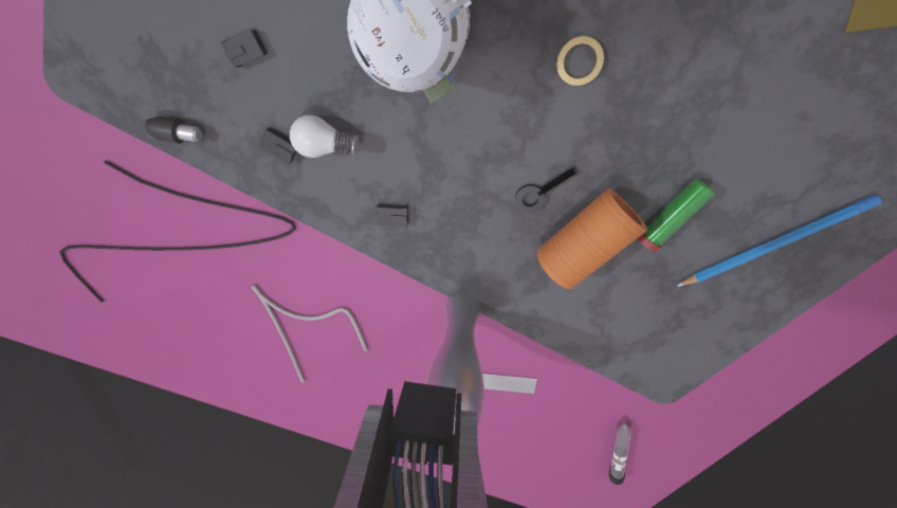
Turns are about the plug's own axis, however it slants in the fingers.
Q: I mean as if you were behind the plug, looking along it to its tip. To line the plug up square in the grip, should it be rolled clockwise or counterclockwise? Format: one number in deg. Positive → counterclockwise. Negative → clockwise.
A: 5.0

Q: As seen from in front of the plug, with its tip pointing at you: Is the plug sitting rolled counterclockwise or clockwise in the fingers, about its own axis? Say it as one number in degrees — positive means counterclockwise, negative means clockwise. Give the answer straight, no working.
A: 5.0

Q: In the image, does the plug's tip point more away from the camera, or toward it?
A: away
